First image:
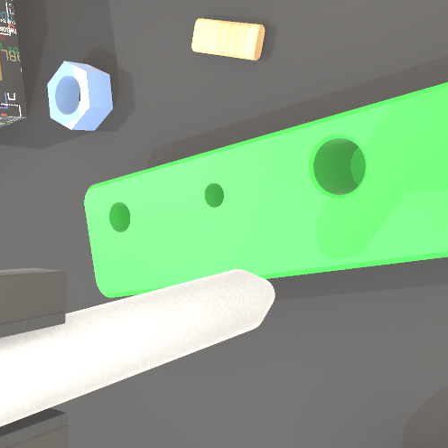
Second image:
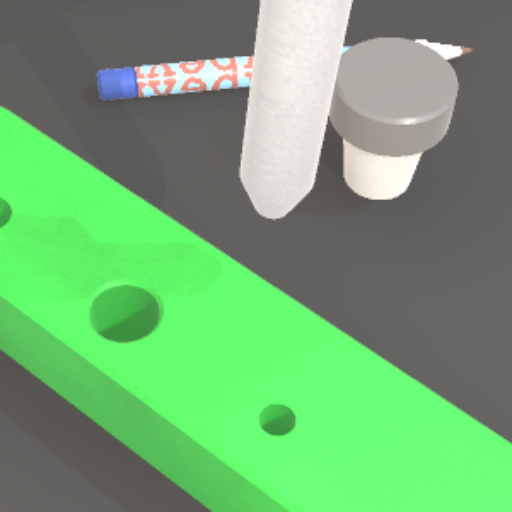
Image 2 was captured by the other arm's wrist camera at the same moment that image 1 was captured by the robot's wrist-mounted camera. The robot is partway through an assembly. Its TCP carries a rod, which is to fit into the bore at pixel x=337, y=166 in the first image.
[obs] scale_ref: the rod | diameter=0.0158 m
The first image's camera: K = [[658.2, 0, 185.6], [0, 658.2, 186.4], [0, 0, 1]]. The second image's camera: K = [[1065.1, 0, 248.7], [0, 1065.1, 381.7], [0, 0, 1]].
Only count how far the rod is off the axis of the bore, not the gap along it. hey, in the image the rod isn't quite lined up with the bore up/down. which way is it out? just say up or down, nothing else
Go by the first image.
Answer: down

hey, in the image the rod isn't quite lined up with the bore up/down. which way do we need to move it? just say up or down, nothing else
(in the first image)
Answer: up

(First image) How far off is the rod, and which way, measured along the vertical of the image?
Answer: 31 mm toward the bottom

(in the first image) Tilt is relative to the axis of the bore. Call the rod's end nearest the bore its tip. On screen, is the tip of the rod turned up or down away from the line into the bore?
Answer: up

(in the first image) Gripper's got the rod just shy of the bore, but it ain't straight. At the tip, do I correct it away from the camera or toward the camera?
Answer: Away

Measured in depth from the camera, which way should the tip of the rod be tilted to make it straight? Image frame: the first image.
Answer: Away from the camera

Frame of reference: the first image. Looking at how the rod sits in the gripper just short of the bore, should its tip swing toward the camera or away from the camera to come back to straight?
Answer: Its tip should swing 3° away from the camera.

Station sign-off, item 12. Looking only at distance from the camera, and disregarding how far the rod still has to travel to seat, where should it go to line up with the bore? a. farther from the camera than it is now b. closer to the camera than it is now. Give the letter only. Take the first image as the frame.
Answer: b

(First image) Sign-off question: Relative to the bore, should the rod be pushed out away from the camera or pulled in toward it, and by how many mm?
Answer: In toward the camera, 16 mm

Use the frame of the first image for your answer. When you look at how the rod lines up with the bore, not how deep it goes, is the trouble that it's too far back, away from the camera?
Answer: Yes
